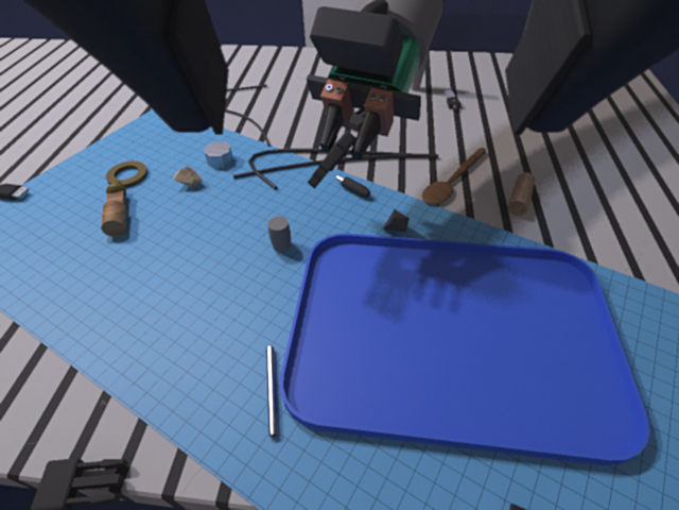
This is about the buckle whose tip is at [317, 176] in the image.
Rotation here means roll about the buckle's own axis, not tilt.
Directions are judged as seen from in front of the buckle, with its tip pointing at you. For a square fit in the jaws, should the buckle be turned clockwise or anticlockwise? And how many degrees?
anticlockwise, 30°

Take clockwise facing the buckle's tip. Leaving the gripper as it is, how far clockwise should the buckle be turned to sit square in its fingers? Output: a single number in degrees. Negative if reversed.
-30

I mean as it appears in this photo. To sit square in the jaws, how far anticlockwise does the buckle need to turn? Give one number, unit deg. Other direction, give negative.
30

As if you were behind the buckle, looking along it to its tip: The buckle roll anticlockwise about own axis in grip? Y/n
yes

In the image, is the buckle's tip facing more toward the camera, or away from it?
toward
